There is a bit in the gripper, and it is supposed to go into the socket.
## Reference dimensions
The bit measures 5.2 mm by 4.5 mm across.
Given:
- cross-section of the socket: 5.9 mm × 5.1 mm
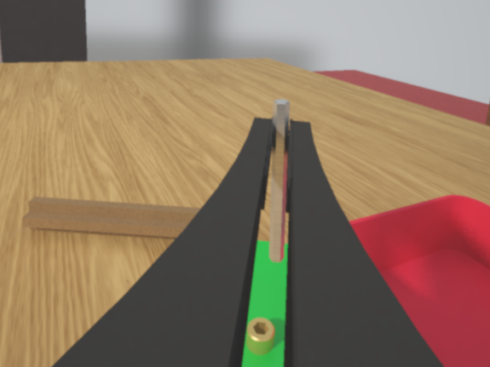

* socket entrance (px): (260, 328)
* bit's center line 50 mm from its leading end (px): (280, 122)
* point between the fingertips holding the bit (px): (281, 131)
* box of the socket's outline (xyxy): [253, 321, 268, 334]
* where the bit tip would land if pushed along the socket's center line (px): (270, 329)
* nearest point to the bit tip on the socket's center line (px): (266, 256)
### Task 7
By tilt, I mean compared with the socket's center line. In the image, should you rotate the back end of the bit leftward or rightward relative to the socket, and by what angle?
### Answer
Rightward, 3°
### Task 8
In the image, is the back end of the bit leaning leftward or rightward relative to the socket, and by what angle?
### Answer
Leftward, 3°
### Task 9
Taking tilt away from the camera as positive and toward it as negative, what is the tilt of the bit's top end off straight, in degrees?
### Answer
-2°
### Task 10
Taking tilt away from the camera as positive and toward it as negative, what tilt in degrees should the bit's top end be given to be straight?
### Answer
+2°
